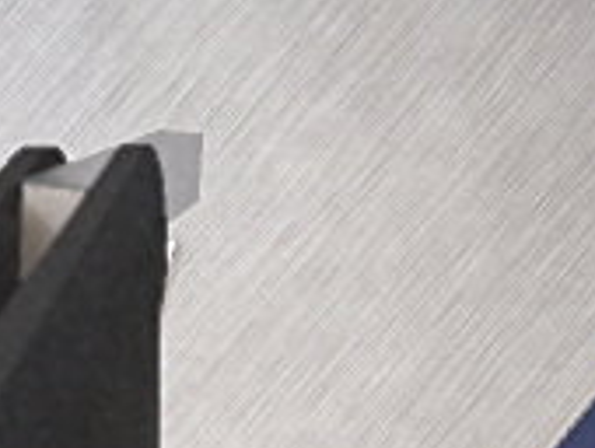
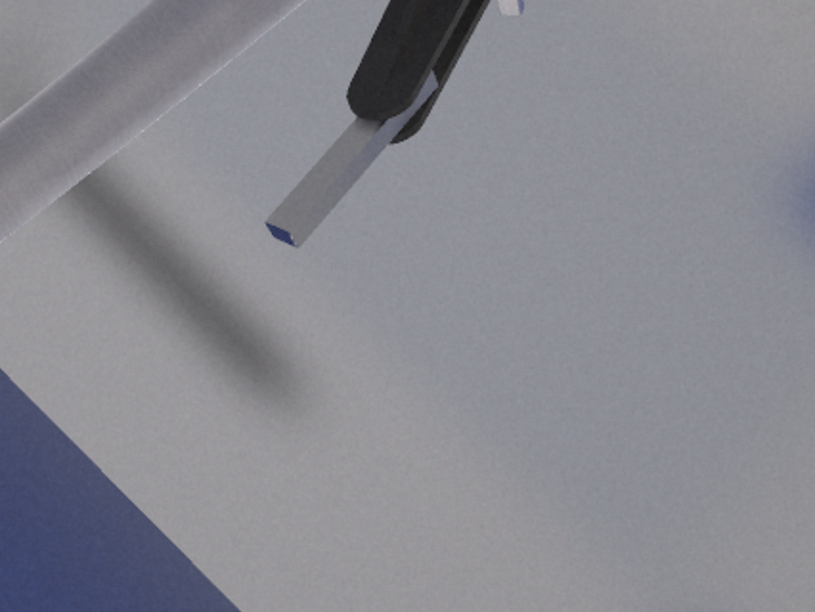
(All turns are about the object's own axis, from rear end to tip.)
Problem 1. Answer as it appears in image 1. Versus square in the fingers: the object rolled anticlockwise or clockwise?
Clockwise

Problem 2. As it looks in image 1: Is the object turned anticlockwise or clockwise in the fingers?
Clockwise
